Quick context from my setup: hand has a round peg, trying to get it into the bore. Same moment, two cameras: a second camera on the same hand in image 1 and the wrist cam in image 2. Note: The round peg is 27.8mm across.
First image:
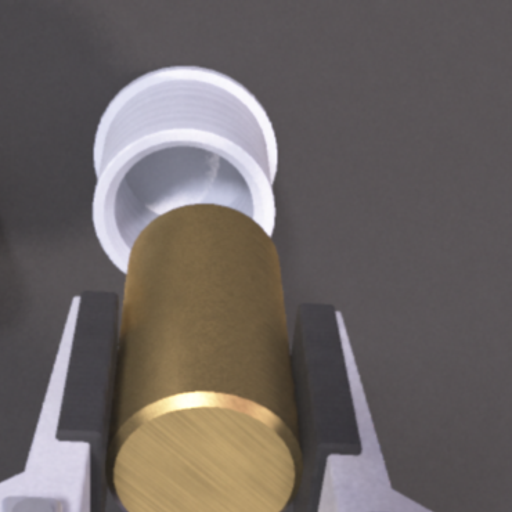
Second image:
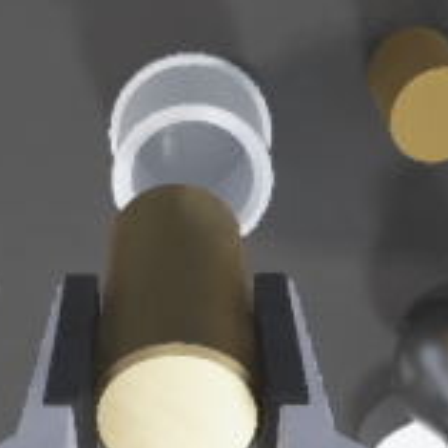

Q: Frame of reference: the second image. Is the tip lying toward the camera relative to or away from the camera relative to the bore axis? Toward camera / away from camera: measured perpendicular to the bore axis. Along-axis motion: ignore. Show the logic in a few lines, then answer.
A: The second image: tip at [176, 242], bore at [192, 183]
The first image: tip at [203, 269], bore at [184, 216]
Let g be the gap along the axis, d the offset away from the second image's camera, and s the offset to the right in the second image
s ≈ -3.9 mm
In the second image it looks 11.9 mm out along the axis: 0.42 g + 0.91 d + 0.02 s = 11.9
In the first image it looks 9.3 mm out along the axis: 0.45 g - 0.89 d - 0.01 s = 9.3
Solving: g = 24.4 mm, d = 1.9 mm
=> away
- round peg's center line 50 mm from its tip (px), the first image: [204, 441]
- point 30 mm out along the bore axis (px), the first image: [181, 293]
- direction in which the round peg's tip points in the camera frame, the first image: [-0.01, -0.61, 0.80]
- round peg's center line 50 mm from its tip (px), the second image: [176, 389]
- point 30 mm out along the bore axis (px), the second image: [194, 247]
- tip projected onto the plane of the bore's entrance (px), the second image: [175, 191]
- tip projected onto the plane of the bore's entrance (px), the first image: [203, 208]
